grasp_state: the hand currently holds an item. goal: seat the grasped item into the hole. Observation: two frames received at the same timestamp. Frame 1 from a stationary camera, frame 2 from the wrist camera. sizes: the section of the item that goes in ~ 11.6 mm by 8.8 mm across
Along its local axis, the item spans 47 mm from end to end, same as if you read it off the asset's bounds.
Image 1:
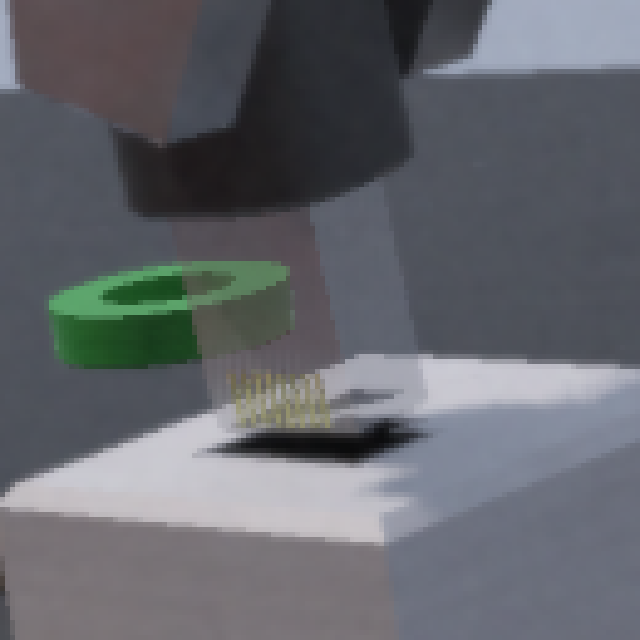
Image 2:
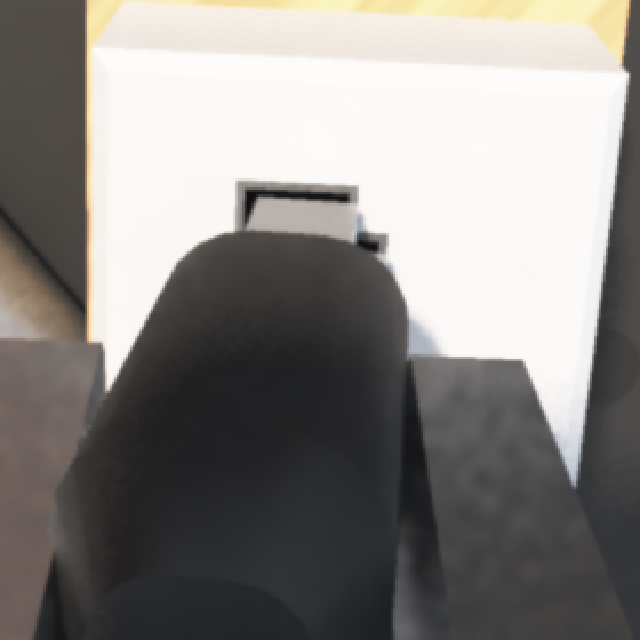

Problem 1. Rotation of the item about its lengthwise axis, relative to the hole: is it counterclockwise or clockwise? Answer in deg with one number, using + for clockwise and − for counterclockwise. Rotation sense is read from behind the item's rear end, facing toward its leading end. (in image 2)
0
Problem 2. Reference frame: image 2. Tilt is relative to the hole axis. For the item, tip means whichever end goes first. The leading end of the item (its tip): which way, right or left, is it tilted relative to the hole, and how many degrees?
Right, 4°
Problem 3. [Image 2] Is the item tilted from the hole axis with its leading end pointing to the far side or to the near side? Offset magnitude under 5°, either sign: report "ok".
ok
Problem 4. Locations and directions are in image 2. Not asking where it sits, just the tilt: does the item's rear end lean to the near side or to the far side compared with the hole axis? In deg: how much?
2° to the near side
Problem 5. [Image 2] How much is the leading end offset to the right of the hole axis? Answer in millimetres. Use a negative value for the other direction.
+0.8
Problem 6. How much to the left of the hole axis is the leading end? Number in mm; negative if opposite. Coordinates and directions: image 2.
-0.8
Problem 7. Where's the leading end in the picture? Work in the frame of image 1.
(322, 417)
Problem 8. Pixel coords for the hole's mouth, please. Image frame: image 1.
(318, 443)
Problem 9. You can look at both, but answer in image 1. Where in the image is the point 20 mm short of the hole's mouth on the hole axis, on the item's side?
(272, 128)
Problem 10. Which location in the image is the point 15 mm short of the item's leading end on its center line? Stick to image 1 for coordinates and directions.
(271, 186)
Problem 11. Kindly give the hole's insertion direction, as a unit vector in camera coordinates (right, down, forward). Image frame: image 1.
[0.18, 0.97, 0.18]
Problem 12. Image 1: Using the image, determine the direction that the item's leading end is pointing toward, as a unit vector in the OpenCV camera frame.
[0.25, 0.95, 0.19]
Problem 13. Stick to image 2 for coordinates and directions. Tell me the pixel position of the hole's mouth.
(292, 274)
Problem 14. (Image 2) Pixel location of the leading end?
(304, 281)
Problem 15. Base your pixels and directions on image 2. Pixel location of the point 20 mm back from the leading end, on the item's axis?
(272, 402)
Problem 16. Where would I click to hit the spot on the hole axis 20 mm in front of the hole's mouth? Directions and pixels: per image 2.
(284, 403)
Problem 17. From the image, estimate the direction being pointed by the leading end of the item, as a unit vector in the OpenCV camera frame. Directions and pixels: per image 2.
[0.10, -0.31, 0.94]
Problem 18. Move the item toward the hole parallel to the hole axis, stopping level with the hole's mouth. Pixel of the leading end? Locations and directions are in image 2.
(304, 274)
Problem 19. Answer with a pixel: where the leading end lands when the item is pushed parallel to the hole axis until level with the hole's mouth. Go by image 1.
(325, 439)
